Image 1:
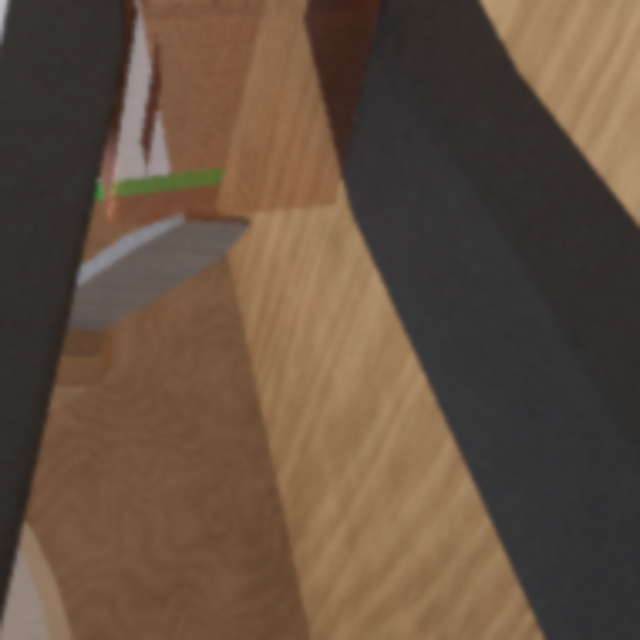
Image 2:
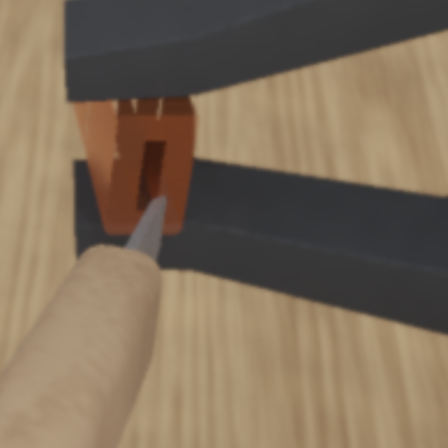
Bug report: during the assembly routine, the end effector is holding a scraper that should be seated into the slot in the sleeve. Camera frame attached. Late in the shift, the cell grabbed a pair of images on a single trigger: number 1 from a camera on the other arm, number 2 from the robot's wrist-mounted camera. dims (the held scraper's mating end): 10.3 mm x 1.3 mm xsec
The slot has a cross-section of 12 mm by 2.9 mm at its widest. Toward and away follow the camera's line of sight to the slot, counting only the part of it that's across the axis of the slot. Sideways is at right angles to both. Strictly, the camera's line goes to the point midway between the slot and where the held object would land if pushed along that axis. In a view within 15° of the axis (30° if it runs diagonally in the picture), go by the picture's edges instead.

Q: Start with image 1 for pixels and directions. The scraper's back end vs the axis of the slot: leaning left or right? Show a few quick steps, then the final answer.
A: Leading end at [218, 218]
20 mm back along its center line: [114, 285]
If it were straight, that would be at [188, 377]
The difference has a component of 92.0 px left
At about 10.58 px/mm, that's 92.0 / 10.58 = 8.7 mm
Its back end leans asin(8.7 / 20) = 26° that way, so its leading end points right
Answer: Left
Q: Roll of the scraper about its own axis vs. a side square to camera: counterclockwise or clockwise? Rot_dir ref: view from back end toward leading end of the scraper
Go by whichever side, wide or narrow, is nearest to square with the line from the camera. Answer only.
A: Counterclockwise
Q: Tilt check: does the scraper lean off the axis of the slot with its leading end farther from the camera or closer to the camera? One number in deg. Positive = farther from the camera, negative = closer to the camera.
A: -12
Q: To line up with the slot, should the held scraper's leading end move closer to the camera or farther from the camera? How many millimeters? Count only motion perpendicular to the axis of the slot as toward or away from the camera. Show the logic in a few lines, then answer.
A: Image 1: leading end at [218, 218], slot at [208, 151]
Image 2: leading end at [161, 221], slot at [150, 176]
Let g be the gap along the axis, d the offset away from image 1's camera, and s the offset to the right in image 1
s ≈ 1.9 mm
In image 1 it looks 4.6 mm out along the axis: 0.66 g - 0.75 d + 0.01 s = 4.6
In image 2 it looks -0.5 mm across the axis (right is positive): -1.0 d + 0.09 s = -0.5
Solving: g = 7.7 mm, d = 0.7 mm
Answer: Closer, 0.7 mm
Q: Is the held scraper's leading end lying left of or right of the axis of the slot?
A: Right
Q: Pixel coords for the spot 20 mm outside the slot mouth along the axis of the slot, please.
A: [178, 318]
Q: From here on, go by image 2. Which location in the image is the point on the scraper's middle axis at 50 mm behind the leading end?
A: [84, 369]
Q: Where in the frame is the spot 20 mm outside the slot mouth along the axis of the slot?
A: [180, 267]
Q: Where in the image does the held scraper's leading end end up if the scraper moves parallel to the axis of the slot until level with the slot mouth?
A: [150, 188]
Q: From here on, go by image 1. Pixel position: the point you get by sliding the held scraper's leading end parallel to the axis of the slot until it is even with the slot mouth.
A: [230, 151]
